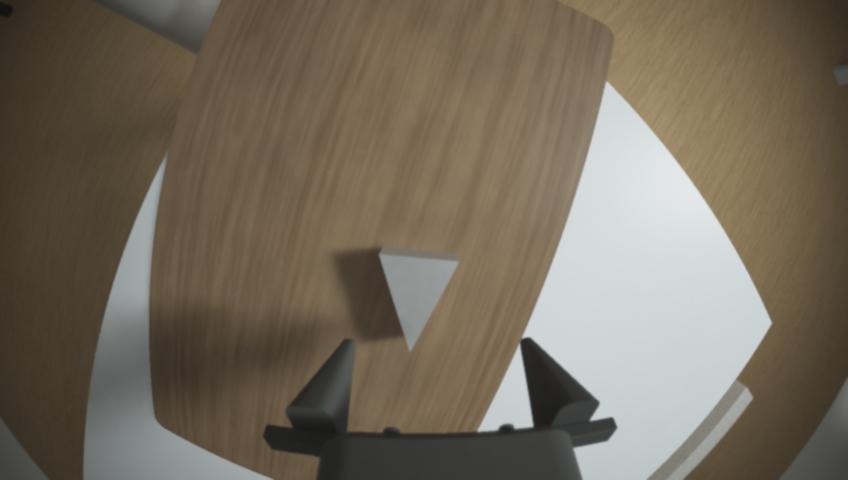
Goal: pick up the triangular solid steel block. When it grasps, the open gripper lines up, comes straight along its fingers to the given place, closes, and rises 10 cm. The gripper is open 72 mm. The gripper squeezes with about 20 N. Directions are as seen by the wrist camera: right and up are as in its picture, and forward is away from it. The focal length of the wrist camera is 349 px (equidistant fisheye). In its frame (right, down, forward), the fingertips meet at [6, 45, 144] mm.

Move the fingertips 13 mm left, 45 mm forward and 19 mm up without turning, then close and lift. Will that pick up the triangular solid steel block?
Yes

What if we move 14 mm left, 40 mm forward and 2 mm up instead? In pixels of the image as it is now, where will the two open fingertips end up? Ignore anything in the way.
[343, 318] and [475, 319]

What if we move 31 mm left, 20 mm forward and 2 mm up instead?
[302, 324] and [447, 327]

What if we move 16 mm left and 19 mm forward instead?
[330, 330] and [478, 332]

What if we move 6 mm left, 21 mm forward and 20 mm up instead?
[351, 289] and [499, 290]
